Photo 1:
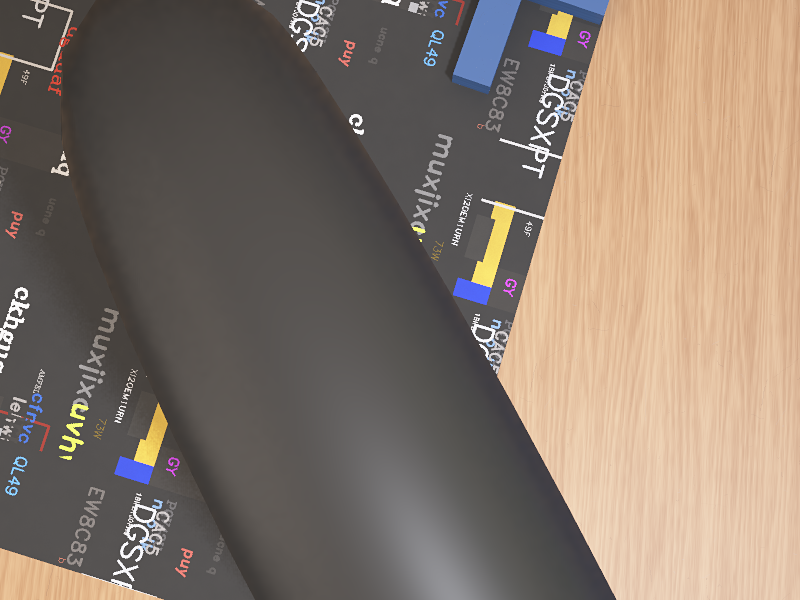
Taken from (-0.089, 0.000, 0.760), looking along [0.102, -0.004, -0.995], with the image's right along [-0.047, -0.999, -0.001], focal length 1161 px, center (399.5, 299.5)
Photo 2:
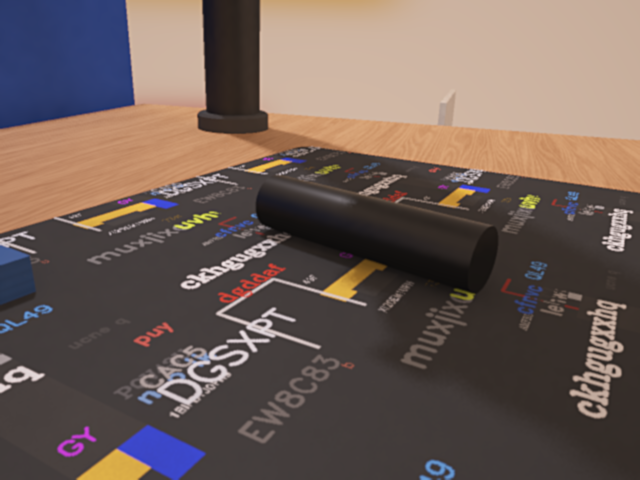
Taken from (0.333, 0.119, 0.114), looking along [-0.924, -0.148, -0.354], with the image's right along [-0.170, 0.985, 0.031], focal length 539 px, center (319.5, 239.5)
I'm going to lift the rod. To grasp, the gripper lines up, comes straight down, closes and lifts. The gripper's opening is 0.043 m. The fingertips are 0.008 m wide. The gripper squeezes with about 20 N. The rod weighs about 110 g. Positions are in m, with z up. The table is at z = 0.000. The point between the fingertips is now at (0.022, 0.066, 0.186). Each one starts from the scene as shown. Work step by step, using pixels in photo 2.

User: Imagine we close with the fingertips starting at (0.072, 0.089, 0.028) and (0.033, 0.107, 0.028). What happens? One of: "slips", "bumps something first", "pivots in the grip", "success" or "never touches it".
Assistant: Open fingertips: (344, 215) and (384, 197)
Their height above the table: 0.028 m
Way in: clear.
The fingers overlap it by 0.006 m from their tips.
They meet a corner or a slope.
That's too steep for friction to hold.
Answer: slips

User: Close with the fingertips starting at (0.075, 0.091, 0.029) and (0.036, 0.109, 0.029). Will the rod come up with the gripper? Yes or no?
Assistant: Open fingertips: (348, 215) and (388, 197)
Their height above the table: 0.029 m
Way in: clear.
The fingers overlap it by 0.004 m from their tips.
They meet a corner or a slope.
That's too steep for friction to hold.
Answer: No

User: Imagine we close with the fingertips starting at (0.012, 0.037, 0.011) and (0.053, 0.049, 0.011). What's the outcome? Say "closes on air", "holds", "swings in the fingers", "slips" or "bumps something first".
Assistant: Open fingertips: (274, 206) and (278, 229)
Their height above the table: 0.011 m
Way in: clear.
The fingers overlap it by 0.023 m from their tips.
They meet a corner or a slope.
That's too steep for friction to hold.
Answer: slips
